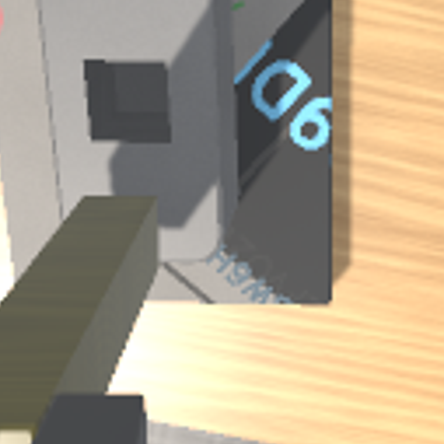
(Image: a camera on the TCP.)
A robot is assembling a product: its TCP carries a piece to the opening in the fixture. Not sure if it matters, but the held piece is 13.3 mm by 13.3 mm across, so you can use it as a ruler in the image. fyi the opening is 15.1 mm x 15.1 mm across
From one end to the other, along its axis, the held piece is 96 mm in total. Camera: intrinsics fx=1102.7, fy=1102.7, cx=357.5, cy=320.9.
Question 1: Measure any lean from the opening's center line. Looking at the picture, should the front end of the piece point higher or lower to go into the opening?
higher

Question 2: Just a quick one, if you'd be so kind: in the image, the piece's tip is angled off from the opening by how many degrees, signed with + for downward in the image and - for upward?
+4°

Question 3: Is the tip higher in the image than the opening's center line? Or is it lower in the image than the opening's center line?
lower

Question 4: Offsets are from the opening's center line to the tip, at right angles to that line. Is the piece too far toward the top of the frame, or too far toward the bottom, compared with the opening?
Too far toward the bottom
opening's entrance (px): x=127, y=102
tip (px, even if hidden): x=122, y=230
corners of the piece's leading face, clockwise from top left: x=87, y=197, x=154, y=198, x=157, y=262, x=91, y=261
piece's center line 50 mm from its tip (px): x=67, y=326
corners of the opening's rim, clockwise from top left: x=82, y=60, x=166, y=61, x=171, y=143, x=90, y=141
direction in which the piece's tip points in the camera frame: [-0.04, -0.35, 0.94]
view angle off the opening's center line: 18°
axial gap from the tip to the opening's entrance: 7.6 mm
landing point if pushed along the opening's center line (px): x=131, y=216
